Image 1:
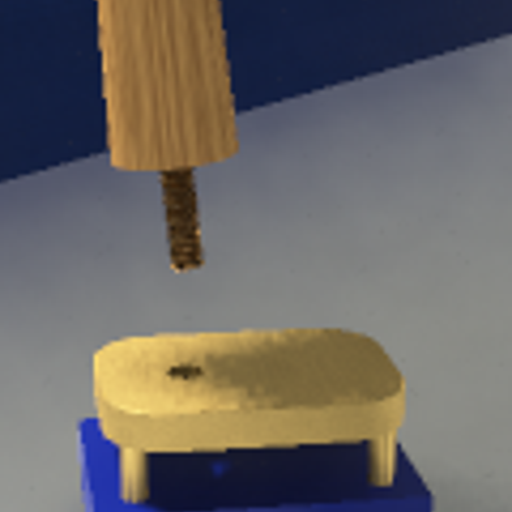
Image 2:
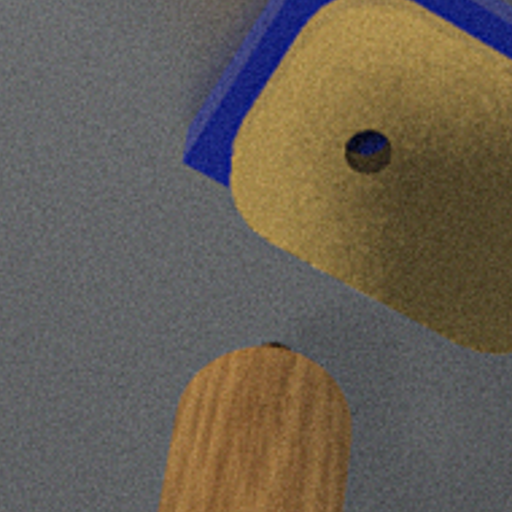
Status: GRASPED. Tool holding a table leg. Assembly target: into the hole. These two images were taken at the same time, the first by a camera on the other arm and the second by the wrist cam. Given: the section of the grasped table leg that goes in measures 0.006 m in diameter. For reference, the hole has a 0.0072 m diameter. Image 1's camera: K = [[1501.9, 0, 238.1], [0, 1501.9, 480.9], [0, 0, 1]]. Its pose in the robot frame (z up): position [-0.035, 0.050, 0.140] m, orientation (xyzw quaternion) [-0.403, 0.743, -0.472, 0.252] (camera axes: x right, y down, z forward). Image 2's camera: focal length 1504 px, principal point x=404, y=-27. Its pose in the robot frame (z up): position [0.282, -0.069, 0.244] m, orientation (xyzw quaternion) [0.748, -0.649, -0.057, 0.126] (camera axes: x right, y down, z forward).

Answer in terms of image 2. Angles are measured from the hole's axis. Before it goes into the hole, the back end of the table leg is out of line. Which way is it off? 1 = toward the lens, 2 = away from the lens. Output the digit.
1
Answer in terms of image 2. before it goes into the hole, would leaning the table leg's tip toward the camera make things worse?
no
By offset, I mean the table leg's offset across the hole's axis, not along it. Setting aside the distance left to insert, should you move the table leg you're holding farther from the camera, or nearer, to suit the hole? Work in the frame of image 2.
Nearer
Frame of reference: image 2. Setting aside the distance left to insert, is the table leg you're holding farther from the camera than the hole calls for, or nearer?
Farther
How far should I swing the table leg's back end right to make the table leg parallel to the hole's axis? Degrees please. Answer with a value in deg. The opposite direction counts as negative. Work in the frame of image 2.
3
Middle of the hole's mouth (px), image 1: x=185, y=371
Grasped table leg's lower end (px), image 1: x=187, y=265
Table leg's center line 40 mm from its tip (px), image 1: x=160, y=27
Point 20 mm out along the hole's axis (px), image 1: x=184, y=273
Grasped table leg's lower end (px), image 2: x=273, y=361
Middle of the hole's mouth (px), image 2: x=368, y=152
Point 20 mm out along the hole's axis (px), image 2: x=376, y=207
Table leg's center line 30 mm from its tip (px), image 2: x=256, y=475
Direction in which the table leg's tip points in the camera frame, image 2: [-0.02, -0.18, 0.98]
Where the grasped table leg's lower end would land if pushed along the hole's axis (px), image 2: x=274, y=265
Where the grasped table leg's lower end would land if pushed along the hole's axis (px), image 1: x=188, y=418
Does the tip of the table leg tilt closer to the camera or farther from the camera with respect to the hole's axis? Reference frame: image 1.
Closer
